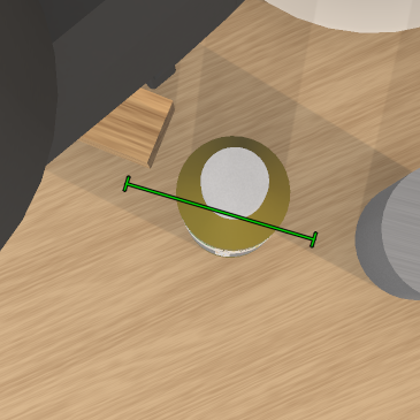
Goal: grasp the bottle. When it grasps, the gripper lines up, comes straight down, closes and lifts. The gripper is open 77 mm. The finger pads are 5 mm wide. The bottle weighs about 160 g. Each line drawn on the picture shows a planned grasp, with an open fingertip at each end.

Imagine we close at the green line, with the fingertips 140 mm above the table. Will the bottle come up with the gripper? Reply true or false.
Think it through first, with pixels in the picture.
Open fingertips: (126, 183) and (313, 239)
Way in: clear.
Between the pads: nothing. They close 10 mm short of it.
Answer: false
